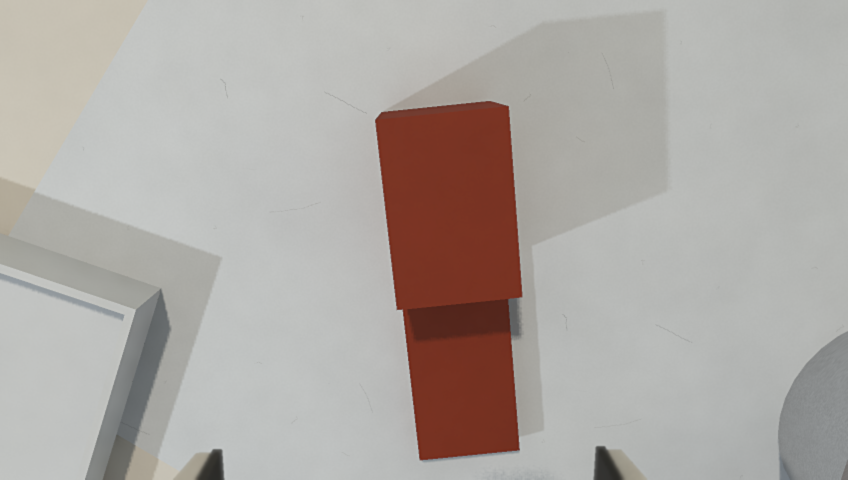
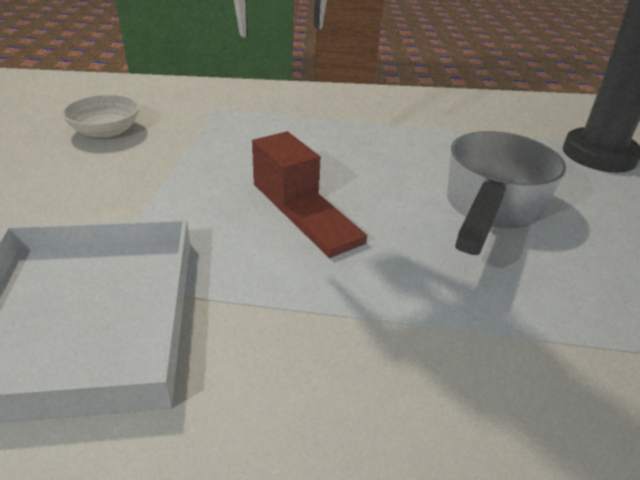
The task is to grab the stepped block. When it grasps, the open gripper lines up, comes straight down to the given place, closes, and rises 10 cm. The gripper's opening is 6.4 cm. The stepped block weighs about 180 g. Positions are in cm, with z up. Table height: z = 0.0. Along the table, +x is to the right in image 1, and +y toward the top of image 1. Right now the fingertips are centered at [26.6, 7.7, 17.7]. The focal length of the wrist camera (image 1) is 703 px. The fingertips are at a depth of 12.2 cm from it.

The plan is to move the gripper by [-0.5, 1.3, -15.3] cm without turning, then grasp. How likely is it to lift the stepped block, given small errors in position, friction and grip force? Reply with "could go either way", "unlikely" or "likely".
unlikely

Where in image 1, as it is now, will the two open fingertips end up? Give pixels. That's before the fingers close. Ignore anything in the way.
[312, 221] and [481, 221]

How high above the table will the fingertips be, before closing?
2.5 cm
